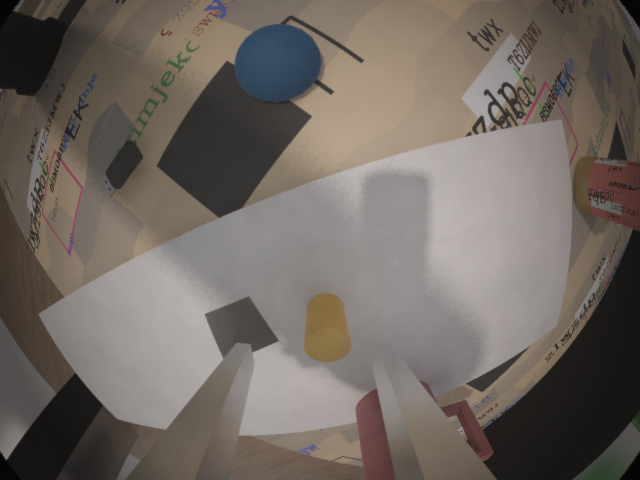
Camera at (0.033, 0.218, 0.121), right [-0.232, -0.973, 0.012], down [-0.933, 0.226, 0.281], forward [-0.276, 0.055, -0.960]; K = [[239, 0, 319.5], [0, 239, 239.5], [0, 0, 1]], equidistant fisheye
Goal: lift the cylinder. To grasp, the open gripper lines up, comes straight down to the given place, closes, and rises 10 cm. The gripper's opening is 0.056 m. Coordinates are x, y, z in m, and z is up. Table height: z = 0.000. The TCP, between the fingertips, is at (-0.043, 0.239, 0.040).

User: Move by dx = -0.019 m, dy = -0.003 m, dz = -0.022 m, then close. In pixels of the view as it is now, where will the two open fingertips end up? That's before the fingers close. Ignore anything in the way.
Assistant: (277, 350) and (374, 348)

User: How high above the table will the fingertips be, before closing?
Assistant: 0.018 m

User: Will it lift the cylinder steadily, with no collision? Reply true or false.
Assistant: false

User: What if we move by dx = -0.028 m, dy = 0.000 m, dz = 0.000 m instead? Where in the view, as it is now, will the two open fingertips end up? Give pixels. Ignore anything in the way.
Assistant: (272, 389) and (378, 387)

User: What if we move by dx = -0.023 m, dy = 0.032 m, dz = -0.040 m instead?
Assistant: (235, 343) and (317, 346)
